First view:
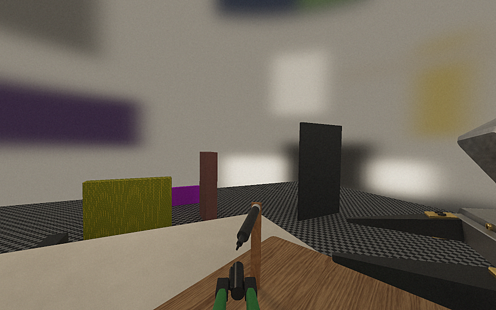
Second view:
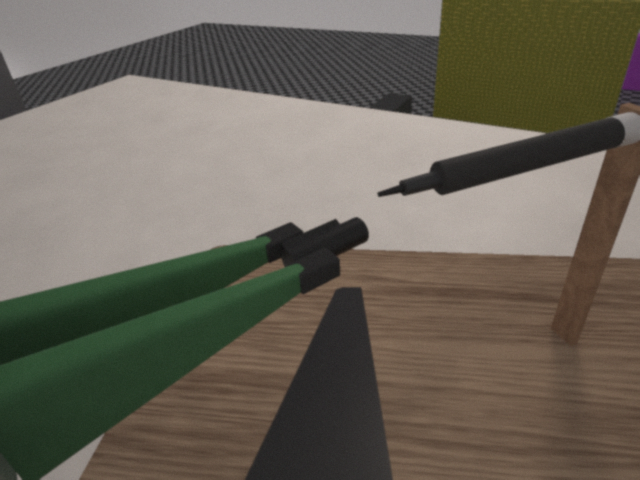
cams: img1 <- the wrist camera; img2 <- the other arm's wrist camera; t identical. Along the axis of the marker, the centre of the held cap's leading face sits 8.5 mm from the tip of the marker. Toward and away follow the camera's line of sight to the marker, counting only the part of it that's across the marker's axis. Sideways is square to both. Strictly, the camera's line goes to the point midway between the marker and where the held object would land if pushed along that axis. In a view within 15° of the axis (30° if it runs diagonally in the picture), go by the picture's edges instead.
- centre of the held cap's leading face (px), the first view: (237, 266)
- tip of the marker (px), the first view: (236, 249)
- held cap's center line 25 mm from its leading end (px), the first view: (237, 288)
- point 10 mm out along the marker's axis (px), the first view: (233, 255)
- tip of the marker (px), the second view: (378, 194)
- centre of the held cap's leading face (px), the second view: (360, 229)
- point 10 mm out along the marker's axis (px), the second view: (352, 201)
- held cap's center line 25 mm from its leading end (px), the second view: (300, 257)
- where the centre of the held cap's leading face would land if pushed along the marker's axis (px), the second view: (382, 223)
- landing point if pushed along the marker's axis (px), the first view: (240, 260)
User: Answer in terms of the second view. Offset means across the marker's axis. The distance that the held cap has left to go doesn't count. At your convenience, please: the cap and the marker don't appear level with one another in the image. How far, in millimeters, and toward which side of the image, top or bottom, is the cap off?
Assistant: Toward the bottom, 9.9 mm
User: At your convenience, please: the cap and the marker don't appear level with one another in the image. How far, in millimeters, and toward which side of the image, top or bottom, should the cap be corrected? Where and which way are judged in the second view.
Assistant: Toward the top, 9.9 mm
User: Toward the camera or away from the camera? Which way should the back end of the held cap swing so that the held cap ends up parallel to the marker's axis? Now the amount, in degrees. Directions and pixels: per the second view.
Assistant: away, 12°
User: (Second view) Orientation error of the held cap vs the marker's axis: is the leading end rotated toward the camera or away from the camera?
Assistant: away
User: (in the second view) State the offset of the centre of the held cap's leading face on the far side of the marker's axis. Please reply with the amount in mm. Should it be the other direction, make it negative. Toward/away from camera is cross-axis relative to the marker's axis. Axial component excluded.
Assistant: +2.9
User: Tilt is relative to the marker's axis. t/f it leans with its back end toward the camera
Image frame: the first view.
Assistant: true
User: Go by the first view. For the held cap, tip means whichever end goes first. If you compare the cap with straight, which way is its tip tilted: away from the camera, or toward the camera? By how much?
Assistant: Away from the camera, 6 degrees
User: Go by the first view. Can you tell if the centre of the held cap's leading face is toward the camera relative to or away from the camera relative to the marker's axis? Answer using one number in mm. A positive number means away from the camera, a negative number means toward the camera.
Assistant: +7.8
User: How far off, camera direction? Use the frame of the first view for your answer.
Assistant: 7.8 mm too far from the camera.
